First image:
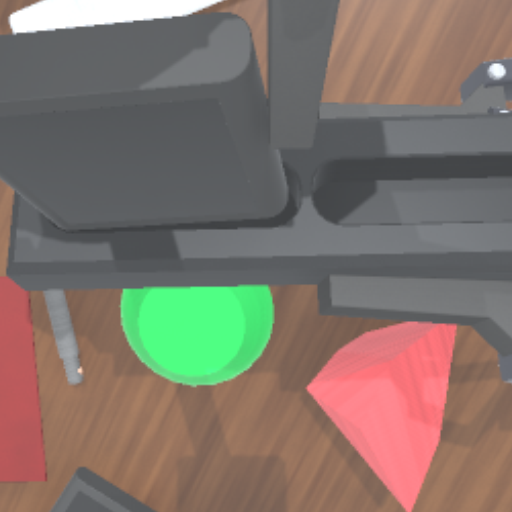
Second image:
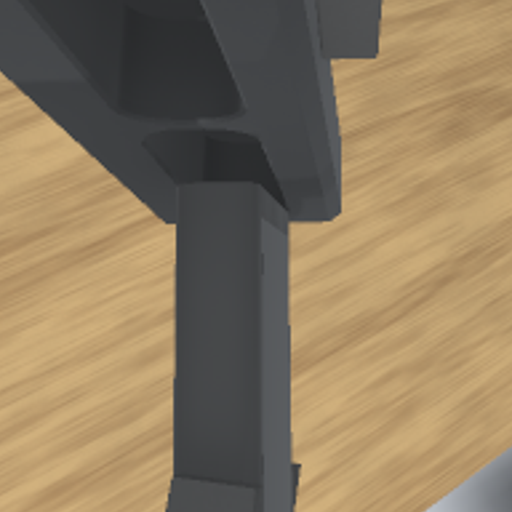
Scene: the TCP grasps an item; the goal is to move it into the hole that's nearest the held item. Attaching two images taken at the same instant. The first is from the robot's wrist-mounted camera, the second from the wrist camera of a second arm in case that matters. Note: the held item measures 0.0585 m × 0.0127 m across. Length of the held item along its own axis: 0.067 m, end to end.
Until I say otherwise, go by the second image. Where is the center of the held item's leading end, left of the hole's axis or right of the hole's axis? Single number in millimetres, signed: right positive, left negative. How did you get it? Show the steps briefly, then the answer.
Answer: Leading end at (240, 200), hole at (225, 180)
Gap along the axis ≈ 3.5 mm
Pushed straight in, it lands at (240, 181)
Its miss has a component of 15.0 px right
Scale that way ≈ 5.72 px/mm
Offset = 15.0 / 5.72 = 2.6 mm
So: 2.6
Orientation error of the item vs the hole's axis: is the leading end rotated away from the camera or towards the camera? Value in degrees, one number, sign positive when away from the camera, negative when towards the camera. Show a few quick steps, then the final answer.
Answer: If it were straight, the item would be seen about 78° from end-on
It's seen about 84° from end-on
Its rear end leans 84 - 78 = 6° away from the camera, so its leading end points towards the camera
So: -6
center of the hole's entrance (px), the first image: (172, 195)
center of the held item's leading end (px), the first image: (167, 199)
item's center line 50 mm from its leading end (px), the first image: (104, 108)
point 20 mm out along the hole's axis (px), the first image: (162, 163)
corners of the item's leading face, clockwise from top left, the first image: (55, 183), (286, 167), (288, 217), (51, 231)
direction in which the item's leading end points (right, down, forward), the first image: [0.17, 0.34, 0.92]
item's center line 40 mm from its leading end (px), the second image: (240, 440)
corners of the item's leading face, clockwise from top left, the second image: (169, 182), (256, 179), (290, 214), (228, 216)
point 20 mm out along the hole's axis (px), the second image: (222, 296)
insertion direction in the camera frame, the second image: [-0.01, -0.95, 0.32]
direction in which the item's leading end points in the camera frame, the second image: [-0.03, -0.98, 0.21]
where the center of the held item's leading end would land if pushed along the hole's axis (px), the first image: (169, 204)
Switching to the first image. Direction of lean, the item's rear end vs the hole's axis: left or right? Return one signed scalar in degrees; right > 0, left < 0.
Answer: -6
